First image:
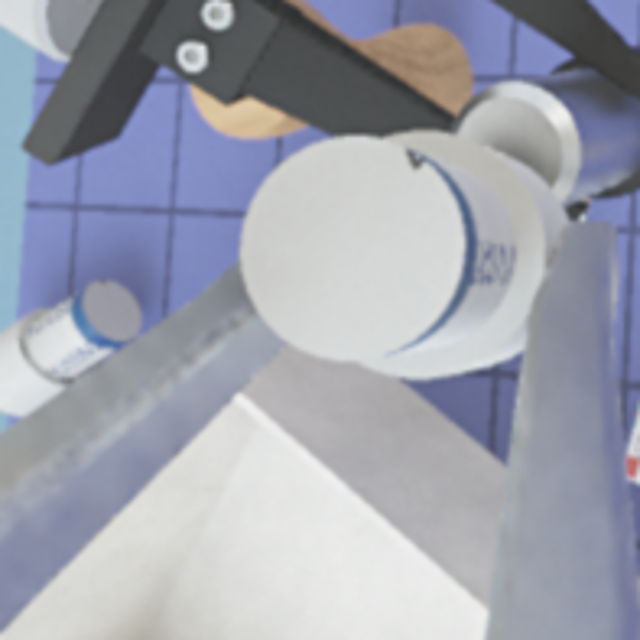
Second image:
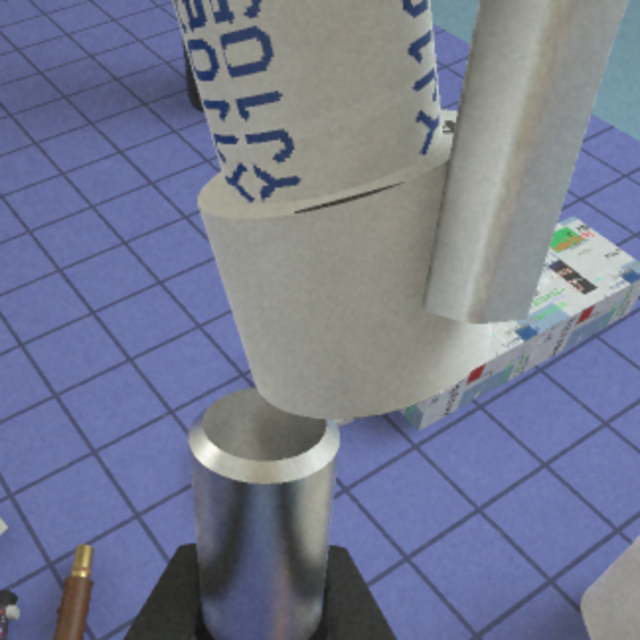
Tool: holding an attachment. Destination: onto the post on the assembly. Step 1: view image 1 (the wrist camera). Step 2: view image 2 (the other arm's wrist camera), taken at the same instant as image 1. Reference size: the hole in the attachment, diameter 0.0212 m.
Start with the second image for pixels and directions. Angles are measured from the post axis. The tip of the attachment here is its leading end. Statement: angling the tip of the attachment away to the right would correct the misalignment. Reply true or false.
false
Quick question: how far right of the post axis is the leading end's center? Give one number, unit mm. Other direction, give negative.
12.4
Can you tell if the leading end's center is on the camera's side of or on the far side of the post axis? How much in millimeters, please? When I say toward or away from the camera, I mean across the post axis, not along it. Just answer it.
far side, 5.9 mm
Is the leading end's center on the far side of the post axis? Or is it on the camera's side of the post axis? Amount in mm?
far side, 5.9 mm
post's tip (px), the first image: [508, 153]
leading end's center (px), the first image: [465, 257]
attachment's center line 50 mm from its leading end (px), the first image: [354, 247]
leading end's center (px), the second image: [368, 350]
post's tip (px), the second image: [264, 421]
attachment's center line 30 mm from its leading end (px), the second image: [317, 86]
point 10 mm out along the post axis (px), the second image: [265, 353]
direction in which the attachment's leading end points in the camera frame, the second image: [0.26, 0.75, 0.61]
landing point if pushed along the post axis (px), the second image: [361, 402]
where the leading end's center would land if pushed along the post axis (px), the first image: [488, 247]
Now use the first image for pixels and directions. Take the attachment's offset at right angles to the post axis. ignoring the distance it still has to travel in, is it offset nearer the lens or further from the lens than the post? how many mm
further from the lens, 7.9 mm
